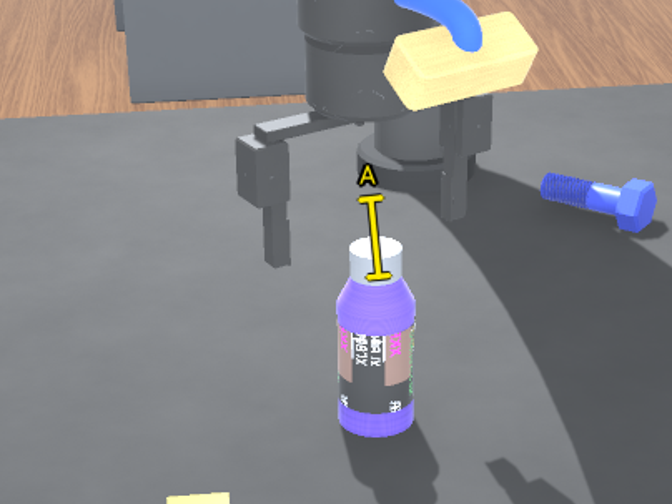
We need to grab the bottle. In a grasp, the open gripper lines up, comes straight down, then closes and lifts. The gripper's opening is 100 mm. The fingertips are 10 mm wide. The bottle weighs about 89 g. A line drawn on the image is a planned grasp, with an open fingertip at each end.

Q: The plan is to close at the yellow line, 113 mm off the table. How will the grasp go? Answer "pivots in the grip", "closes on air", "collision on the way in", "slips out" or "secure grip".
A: closes on air
